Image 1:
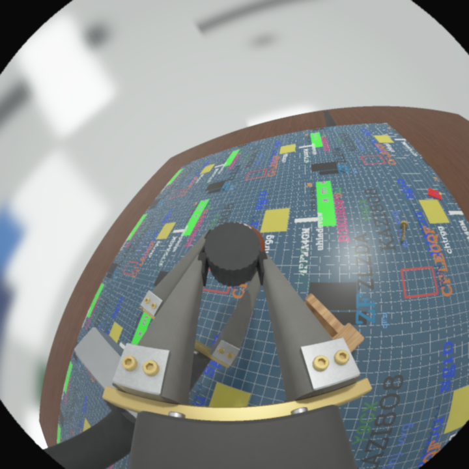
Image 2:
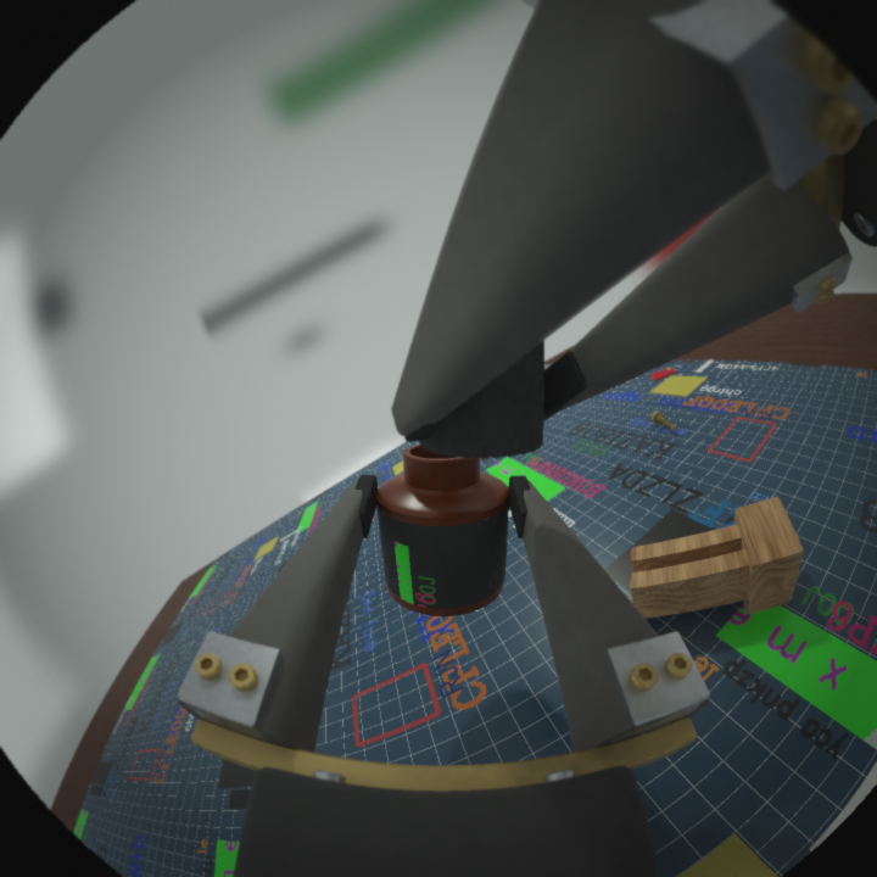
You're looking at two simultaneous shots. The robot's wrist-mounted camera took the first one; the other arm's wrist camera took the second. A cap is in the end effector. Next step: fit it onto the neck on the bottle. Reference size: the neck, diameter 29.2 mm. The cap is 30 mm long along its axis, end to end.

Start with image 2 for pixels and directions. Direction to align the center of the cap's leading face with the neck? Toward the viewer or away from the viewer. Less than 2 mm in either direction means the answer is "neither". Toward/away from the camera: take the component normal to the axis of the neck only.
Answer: Away
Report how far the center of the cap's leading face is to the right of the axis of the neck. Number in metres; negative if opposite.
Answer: 0.0128
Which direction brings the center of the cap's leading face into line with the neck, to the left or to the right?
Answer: Left
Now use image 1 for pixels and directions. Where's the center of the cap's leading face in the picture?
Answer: (232,265)
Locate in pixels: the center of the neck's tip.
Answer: (239,235)
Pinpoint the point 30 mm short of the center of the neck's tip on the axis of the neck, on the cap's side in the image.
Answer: (240,213)
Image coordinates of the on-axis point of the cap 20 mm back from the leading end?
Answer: (232,252)
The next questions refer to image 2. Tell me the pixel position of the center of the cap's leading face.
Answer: (481,442)
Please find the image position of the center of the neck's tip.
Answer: (441,450)
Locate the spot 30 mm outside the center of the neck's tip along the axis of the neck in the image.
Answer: (439,369)
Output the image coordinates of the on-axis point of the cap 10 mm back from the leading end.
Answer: (481,406)
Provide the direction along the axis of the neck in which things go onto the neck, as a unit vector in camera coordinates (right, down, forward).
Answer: [0.02, 0.97, 0.23]
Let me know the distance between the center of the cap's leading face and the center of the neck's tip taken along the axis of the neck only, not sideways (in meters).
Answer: 0.0100
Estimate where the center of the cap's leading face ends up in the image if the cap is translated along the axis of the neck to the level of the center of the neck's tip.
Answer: (481,476)
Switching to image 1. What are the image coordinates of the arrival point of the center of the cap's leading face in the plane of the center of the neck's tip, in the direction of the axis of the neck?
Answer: (232,270)
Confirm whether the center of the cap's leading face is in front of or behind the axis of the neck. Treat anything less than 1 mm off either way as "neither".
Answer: In front
